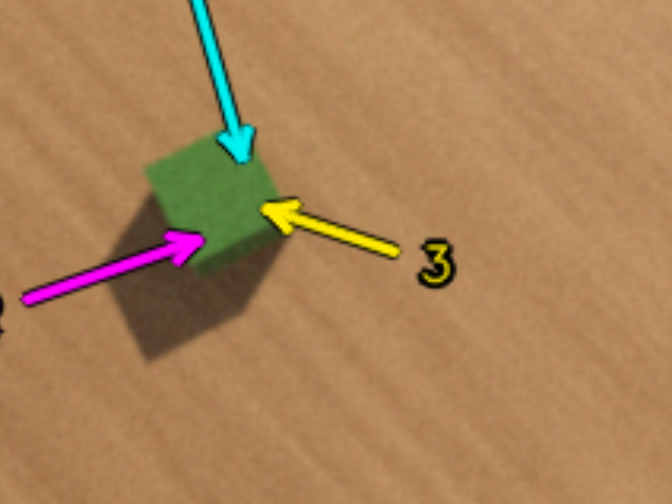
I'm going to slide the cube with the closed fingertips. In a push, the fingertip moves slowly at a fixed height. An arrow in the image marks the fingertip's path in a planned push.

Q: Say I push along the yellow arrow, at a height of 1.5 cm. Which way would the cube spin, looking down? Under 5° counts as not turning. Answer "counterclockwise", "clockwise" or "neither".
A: neither
